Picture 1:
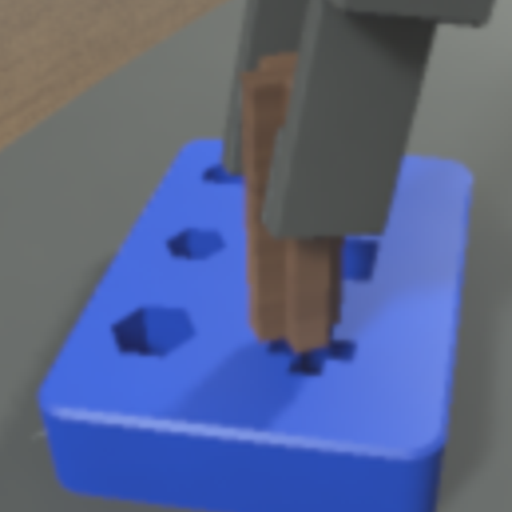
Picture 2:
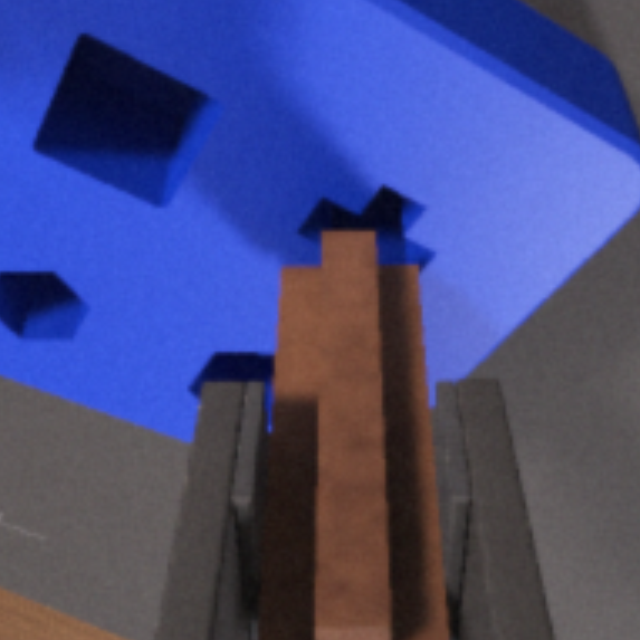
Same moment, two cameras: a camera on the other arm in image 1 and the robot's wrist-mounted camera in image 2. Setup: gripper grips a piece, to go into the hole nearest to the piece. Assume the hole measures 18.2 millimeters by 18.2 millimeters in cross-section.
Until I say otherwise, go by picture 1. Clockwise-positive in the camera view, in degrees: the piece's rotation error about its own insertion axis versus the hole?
-32°
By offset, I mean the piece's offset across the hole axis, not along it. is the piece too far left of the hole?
yes
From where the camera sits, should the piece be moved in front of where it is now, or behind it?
in front
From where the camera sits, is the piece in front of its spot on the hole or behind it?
behind
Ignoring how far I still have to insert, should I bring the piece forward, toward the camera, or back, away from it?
I should bring it forward.
